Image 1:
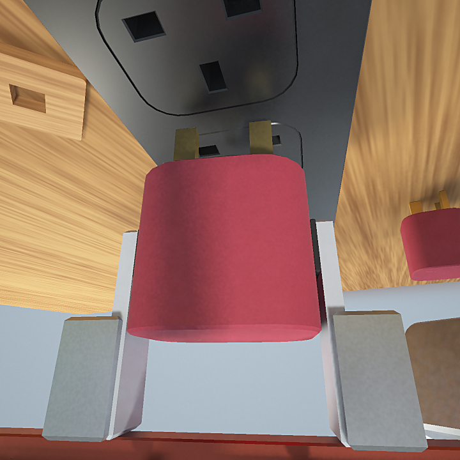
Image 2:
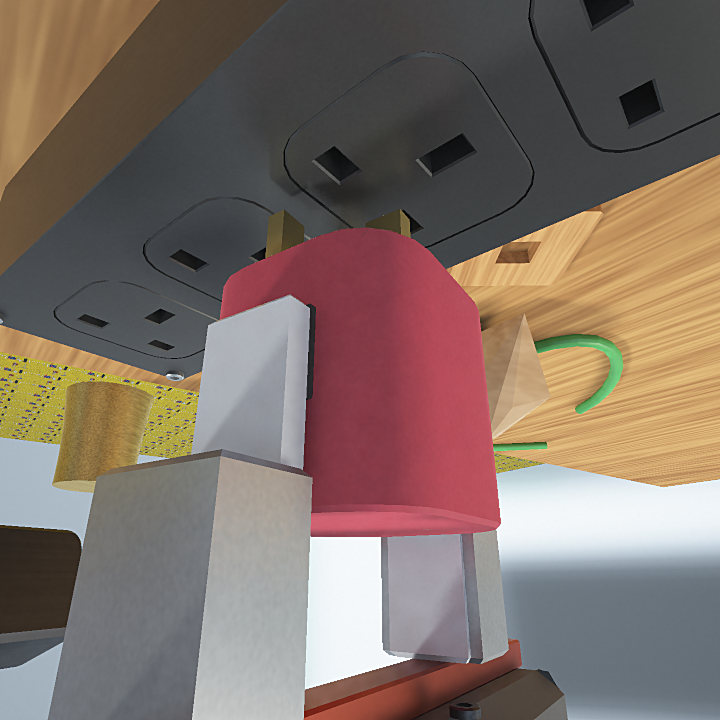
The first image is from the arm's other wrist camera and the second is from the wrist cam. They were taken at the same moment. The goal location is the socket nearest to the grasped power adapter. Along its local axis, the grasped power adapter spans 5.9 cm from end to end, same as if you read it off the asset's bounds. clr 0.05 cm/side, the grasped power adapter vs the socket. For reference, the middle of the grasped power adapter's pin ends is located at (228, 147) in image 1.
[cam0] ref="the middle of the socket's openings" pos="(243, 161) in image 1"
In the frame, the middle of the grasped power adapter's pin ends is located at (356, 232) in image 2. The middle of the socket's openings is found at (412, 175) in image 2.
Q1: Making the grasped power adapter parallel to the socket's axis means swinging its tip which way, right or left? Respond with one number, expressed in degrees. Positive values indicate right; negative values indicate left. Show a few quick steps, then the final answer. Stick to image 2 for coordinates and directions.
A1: Tip at (356, 232)
50 mm back along its center line: (355, 472)
If it were straight, that would be at (361, 472)
The difference has a component of 5.9 px left
At about 5.87 px/mm, that's 5.9 / 5.87 = 1.0 mm
Its back end leans asin(1.0 / 50) = 1° that way, so its tip points right
Answer: -1
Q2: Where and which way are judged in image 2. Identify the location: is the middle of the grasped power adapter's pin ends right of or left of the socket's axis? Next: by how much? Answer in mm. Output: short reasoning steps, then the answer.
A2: Tip at (356, 232), socket at (412, 175)
Gap along the axis ≈ 4.3 mm
Pushed straight in, it lands at (355, 215)
Its miss has a component of 57.7 px left
Scale that way ≈ 4.94 px/mm
Offset = 57.7 / 4.94 = 11.7 mm
Answer: Left, 11.7 mm
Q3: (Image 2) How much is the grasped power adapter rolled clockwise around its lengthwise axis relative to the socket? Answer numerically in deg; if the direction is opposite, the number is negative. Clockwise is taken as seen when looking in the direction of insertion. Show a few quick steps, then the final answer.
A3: Across its tip, its midline runs from (312, 249) to (404, 212)
Matched to the socket, that would run from (316, 252) to (401, 209)
So it's rolled about 6° clockwise
Answer: 6
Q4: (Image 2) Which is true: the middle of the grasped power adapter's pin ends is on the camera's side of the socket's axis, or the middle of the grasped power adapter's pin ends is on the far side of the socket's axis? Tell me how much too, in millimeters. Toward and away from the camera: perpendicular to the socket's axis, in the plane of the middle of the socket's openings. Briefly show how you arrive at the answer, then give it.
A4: Image 2: tip at (356, 232), socket at (412, 175)
Image 1: tip at (228, 147), socket at (243, 161)
Let g be the gap along the axis, d the offset away from image 2's camera, and s the offset to the right in image 2
s ≈ -11.7 mm
In image 2 it looks 9.7 mm out along the axis: 0.72 g + 0.69 d + 0.05 s = 9.7
In image 1 it looks -4.6 mm out along the axis: 0.83 g - 0.22 d + 0.51 s = -4.6
Solving: g = 4.4 mm, d = 10.3 mm
Answer: Far side, 10.3 mm
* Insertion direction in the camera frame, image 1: [-0.01, -0.93, 0.37]
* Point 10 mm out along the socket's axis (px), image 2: (415, 217)
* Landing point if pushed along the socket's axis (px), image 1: (227, 136)
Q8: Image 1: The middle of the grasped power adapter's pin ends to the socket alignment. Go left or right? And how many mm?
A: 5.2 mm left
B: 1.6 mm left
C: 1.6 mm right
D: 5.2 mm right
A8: D
